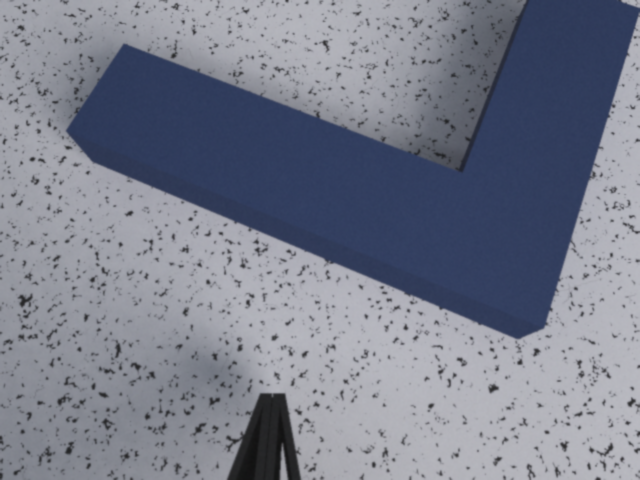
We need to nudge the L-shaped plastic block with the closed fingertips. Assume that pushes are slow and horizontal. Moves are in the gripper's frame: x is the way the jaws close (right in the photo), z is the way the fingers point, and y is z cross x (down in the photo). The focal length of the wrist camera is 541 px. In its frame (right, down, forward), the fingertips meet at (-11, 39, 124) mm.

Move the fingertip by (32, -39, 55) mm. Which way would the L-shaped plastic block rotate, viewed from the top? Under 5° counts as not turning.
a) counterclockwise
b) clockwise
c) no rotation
c
